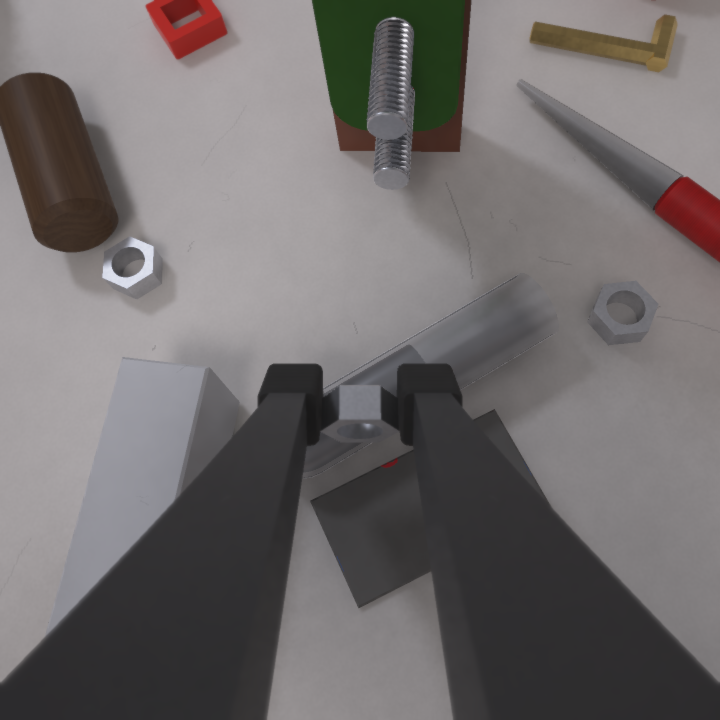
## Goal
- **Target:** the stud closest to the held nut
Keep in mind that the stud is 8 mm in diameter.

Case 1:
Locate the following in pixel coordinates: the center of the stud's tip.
(391, 180)
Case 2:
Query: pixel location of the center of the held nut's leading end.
(359, 397)
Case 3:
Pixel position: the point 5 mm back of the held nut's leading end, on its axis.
(360, 422)
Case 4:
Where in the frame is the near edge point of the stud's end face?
(391, 169)
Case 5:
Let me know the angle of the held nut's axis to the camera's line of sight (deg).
68 degrees
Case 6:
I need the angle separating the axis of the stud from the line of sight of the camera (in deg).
56 degrees
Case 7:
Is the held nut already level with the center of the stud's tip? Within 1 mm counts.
No
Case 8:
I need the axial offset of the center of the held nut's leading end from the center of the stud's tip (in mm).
47.8 mm
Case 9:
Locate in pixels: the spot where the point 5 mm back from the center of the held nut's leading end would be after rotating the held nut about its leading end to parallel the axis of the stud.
(357, 423)
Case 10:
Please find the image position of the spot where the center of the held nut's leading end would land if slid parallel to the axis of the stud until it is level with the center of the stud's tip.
(377, 182)
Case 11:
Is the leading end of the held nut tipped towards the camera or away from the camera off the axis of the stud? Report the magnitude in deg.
Away, 6 degrees
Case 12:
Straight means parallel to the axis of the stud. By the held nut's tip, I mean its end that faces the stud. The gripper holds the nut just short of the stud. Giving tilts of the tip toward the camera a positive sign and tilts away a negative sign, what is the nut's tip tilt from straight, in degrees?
-6°
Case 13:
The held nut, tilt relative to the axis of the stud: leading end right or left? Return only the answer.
Left
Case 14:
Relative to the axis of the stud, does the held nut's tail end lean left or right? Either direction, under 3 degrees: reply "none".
Right
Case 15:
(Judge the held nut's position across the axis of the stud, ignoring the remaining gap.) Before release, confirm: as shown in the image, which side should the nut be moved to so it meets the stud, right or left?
Right
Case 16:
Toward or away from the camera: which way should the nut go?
Toward the camera
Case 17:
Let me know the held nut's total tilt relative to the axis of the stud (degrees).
7 degrees
